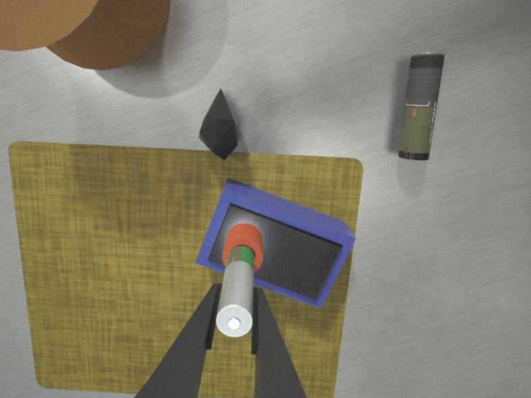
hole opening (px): (242, 257)
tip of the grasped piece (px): (240, 257)
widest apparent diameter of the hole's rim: 26 px
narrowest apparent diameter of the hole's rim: 24 px
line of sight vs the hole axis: 29°
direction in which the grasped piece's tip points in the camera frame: [0.03, -0.22, 0.98]
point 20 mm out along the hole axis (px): (240, 276)
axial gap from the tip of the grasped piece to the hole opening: 8 mm
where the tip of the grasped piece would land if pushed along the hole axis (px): (241, 250)
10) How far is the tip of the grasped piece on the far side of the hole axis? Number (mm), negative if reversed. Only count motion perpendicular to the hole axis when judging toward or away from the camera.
-4
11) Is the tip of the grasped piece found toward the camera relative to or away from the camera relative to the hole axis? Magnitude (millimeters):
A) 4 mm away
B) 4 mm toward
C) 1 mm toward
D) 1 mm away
B
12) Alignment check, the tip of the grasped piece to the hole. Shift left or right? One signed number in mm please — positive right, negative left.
+1
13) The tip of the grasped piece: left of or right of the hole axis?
left
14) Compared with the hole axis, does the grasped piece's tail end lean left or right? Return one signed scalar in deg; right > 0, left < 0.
0
